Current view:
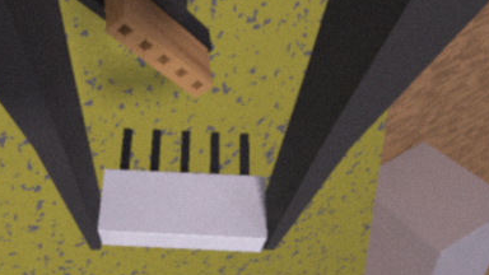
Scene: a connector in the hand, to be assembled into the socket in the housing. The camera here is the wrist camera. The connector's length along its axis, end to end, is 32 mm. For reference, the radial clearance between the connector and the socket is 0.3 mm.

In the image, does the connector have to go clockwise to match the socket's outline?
Yes.
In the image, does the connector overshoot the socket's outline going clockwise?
No.
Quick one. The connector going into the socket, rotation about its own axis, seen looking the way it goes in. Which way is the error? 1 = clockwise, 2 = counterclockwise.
2
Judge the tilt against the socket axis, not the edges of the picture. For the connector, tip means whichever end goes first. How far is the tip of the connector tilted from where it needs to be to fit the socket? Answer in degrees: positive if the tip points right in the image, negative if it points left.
+7°
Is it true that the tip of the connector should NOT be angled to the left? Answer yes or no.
no
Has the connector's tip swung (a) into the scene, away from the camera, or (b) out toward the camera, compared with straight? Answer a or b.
b
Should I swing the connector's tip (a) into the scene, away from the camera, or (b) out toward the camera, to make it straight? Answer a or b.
a
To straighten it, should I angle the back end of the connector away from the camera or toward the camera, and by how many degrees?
Toward the camera, 2 degrees
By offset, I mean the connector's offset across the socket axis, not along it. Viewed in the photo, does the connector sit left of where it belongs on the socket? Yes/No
No
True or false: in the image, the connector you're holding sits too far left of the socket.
False
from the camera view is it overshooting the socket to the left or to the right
to the right
